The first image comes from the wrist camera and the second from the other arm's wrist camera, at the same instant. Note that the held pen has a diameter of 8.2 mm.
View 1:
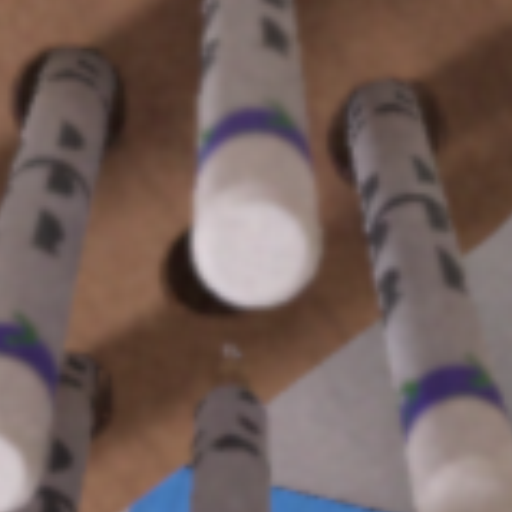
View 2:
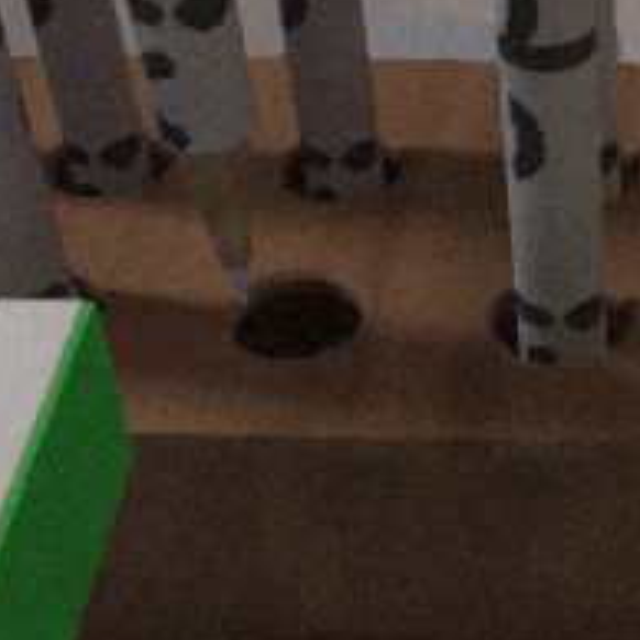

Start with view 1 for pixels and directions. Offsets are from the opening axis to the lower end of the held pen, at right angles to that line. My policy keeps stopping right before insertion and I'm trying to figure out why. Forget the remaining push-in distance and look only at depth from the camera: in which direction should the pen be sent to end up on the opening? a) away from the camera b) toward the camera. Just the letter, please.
b

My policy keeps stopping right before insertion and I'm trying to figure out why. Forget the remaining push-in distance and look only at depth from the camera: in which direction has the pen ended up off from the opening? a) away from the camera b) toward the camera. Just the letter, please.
a

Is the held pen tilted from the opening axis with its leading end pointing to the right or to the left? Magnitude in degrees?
0 degrees

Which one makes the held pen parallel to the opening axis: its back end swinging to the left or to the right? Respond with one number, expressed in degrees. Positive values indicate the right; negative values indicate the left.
0
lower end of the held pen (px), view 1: [230, 346]
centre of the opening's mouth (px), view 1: [216, 274]
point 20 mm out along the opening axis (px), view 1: [214, 347]
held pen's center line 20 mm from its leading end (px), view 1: [230, 425]
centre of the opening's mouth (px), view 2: [296, 312]
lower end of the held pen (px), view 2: [244, 303]
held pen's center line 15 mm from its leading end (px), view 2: [215, 164]
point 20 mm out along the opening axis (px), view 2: [264, 134]
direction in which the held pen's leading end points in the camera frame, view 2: [0.02, 0.78, 0.63]
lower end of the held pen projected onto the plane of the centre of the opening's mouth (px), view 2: [254, 353]
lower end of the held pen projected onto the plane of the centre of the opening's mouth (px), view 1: [230, 325]
